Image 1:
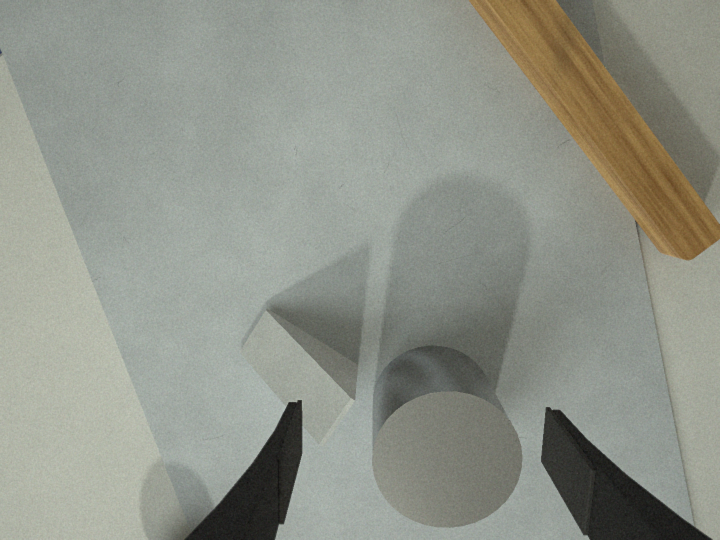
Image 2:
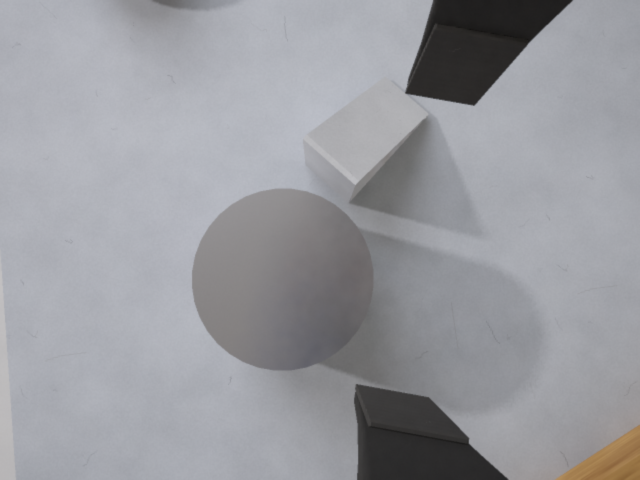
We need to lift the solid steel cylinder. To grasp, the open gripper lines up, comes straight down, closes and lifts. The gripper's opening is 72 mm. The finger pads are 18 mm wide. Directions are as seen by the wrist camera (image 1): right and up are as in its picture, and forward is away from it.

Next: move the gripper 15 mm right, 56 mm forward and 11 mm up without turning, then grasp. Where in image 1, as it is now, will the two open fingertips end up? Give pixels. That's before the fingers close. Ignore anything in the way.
(353, 357) and (529, 362)

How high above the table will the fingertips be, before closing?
32 mm

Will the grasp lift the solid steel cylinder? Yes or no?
No

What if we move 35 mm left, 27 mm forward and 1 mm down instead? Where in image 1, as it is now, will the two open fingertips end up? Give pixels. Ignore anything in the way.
(211, 404) and (414, 410)

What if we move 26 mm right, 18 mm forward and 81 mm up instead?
(384, 171) and (600, 174)

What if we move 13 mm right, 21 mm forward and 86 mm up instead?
(348, 158) and (560, 162)

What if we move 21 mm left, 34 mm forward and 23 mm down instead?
(256, 459) and (451, 465)

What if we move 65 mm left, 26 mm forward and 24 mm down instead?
(126, 471) and (329, 478)

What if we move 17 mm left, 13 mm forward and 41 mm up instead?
(253, 289) and (474, 294)

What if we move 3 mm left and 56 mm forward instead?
(311, 384) and (486, 389)
